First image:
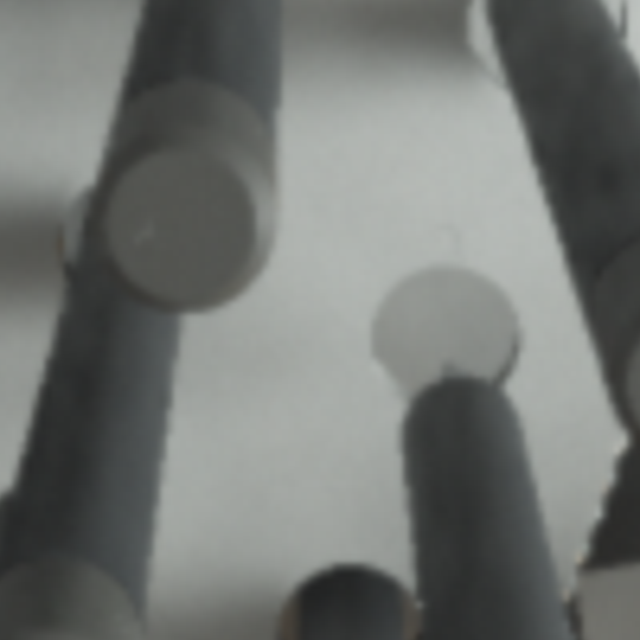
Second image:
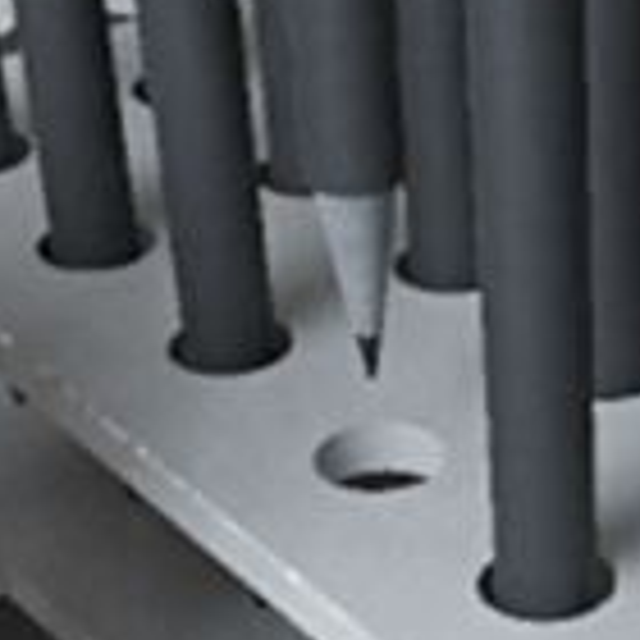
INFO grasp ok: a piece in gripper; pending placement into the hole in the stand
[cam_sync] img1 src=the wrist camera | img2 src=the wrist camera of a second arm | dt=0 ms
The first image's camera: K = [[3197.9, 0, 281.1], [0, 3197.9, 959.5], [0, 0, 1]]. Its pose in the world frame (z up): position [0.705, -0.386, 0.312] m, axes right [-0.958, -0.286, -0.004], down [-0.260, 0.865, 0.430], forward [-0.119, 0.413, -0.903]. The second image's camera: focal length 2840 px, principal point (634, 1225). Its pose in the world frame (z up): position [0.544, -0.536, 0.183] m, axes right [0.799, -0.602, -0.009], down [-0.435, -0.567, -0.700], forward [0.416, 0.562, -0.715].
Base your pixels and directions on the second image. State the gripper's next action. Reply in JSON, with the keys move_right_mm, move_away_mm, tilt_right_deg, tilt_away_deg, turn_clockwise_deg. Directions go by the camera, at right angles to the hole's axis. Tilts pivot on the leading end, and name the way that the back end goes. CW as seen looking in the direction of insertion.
{"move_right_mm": 0.1, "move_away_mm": -0.1, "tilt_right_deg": 0, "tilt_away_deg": 0, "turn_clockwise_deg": 0}
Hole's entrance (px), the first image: (445, 340)
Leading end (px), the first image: (449, 367)
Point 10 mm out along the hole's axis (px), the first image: (450, 370)
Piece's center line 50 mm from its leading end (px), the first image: (481, 553)
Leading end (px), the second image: (372, 376)
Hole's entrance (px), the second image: (379, 457)
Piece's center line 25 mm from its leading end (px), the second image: (350, 121)
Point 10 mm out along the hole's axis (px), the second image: (371, 363)
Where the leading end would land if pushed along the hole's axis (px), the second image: (378, 456)
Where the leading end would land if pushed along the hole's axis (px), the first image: (445, 341)
